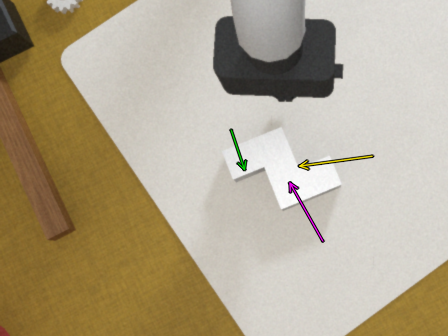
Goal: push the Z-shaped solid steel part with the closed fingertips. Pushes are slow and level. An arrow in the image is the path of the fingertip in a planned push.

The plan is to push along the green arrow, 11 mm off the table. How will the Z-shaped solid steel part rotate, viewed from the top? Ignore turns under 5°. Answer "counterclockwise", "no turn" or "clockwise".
counterclockwise
